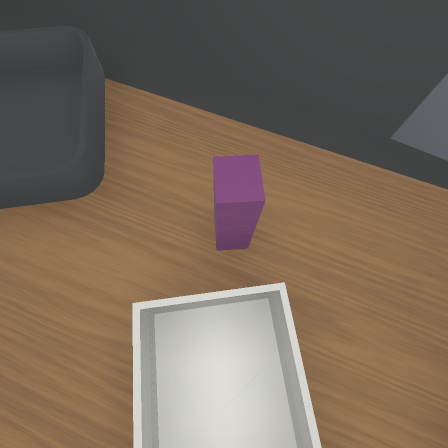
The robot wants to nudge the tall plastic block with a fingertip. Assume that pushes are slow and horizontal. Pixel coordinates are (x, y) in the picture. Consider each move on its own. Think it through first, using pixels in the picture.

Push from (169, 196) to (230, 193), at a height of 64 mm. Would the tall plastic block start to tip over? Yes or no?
Center of mass: (233, 211)
The push is 64 mm up, and the edge of the base is 12 mm past the center of mass.
Tipping takes table friction over about 0.2, and most tables have more.
Answer: Yes

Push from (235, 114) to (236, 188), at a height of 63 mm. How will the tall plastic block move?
Center of mass: (233, 211)
The push is 63 mm up, and the edge of the base is 14 mm past the center of mass.
Tipping takes table friction over about 0.2, and most tables have more.
Answer: It starts to tip over.
